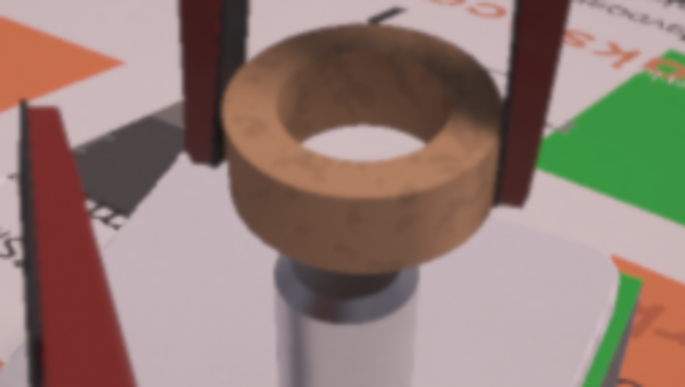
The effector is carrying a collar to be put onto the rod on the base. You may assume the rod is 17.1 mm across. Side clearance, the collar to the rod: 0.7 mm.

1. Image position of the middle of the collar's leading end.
[363, 179]
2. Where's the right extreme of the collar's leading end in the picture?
[497, 179]
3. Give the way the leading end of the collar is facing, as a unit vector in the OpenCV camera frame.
[0.17, 0.77, 0.62]
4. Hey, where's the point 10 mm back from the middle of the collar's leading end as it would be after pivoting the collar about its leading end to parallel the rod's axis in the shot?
[363, 106]
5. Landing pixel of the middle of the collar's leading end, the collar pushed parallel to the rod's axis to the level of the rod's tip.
[362, 259]
